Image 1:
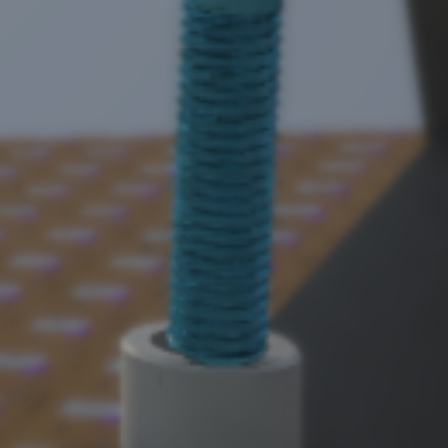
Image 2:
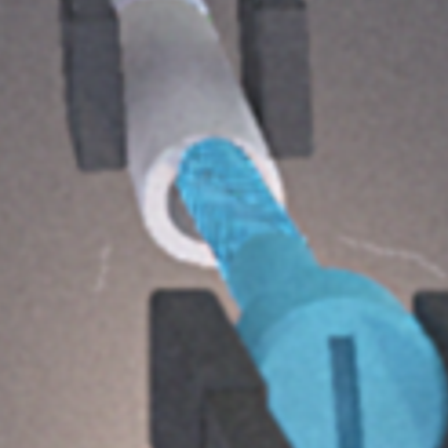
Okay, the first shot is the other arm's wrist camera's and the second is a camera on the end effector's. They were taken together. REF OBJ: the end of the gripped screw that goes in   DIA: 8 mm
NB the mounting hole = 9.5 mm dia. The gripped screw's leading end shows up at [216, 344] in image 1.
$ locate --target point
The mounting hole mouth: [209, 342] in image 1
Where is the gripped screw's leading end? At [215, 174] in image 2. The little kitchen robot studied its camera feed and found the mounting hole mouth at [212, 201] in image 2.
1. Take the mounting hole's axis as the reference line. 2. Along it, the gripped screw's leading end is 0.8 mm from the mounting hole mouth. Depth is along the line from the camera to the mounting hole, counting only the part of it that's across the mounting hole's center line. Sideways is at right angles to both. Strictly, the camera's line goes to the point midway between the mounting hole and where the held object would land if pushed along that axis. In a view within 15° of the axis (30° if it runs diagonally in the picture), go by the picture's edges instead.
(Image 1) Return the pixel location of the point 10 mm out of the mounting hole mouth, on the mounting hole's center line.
[208, 219]

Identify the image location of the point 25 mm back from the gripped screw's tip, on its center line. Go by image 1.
[230, 44]

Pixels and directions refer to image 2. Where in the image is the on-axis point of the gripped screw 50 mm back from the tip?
[330, 375]

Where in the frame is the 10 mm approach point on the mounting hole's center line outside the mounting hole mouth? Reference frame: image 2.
[231, 254]

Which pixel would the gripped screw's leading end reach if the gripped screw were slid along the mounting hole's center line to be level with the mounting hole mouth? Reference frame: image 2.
[213, 170]

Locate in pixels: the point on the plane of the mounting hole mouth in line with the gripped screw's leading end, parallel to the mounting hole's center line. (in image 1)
[217, 354]

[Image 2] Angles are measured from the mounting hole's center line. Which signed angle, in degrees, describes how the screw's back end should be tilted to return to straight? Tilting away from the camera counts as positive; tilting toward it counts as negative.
+11°

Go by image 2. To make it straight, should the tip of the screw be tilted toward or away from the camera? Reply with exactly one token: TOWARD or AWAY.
TOWARD

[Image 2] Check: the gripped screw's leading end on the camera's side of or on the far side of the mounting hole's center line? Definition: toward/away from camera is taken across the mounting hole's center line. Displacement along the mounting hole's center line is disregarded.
Camera's side
